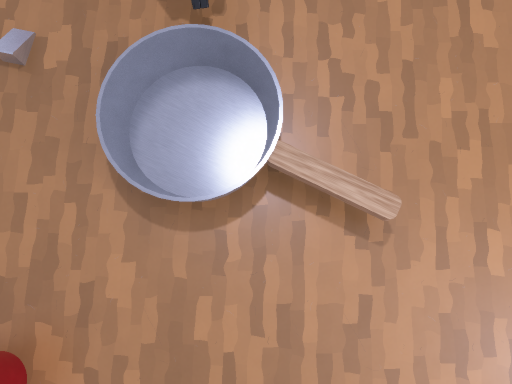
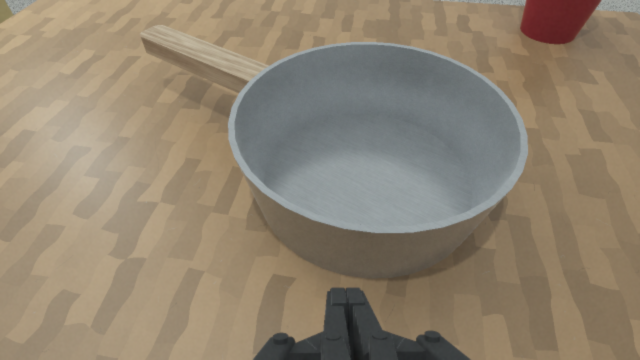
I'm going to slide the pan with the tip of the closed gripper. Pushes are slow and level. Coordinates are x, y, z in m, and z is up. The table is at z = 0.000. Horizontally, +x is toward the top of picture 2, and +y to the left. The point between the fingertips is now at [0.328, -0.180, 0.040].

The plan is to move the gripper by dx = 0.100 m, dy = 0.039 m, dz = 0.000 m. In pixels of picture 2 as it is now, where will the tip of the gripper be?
[271, 152]

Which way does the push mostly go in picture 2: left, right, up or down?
up

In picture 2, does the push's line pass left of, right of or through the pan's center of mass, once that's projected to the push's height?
Left of it

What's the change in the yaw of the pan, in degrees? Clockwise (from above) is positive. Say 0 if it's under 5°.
33
